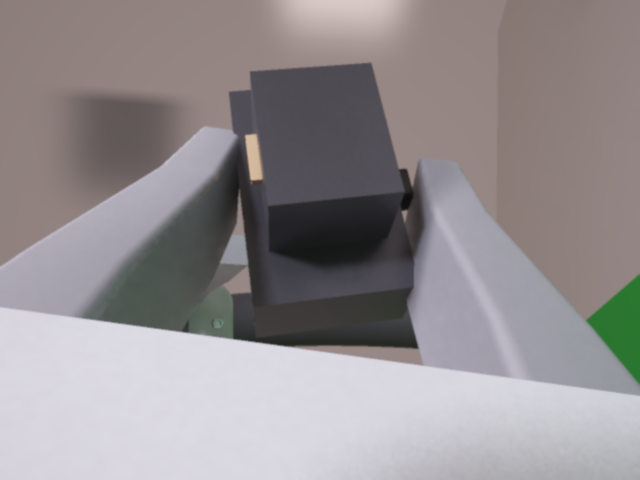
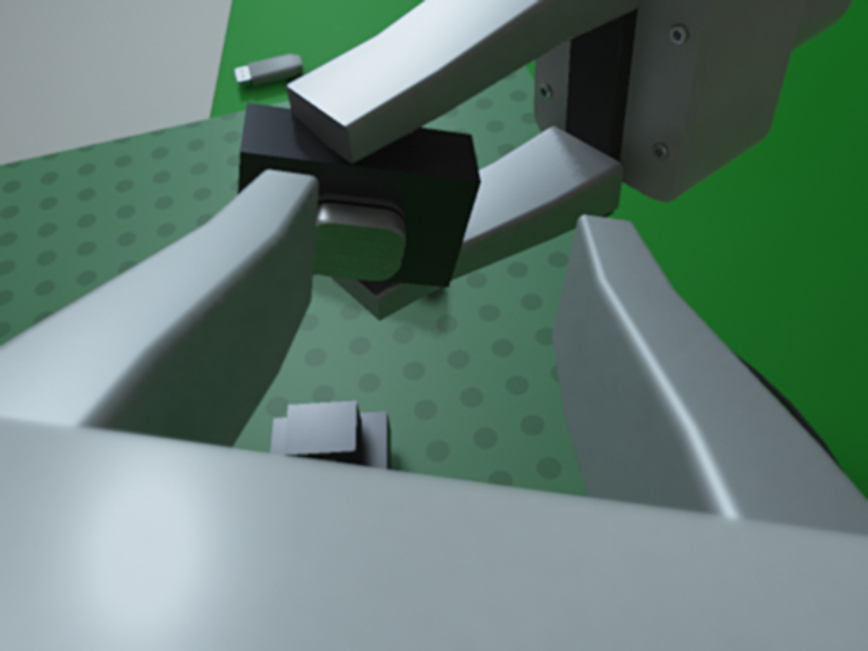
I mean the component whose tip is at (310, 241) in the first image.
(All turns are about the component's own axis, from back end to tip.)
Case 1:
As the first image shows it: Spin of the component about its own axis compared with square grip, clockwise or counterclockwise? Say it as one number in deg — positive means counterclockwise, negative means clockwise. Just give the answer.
+16

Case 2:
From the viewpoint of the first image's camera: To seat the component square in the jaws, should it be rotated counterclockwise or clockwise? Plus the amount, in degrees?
clockwise, 16°

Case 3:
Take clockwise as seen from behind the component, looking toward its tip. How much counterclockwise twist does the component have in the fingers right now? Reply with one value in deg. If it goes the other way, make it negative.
+16
